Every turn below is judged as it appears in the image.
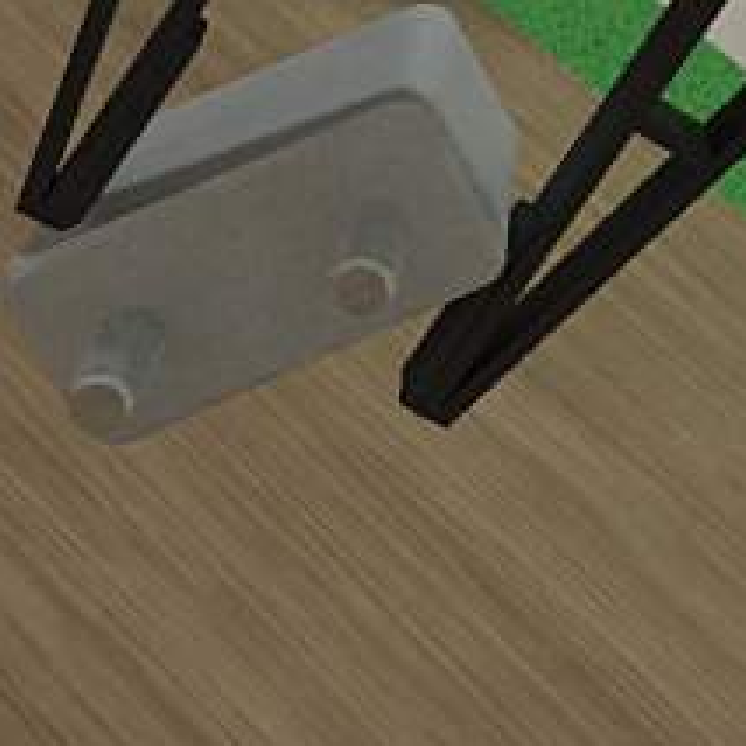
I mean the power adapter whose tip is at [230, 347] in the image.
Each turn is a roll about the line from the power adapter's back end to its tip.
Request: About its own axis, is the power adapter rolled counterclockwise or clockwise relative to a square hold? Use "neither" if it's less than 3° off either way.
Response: clockwise
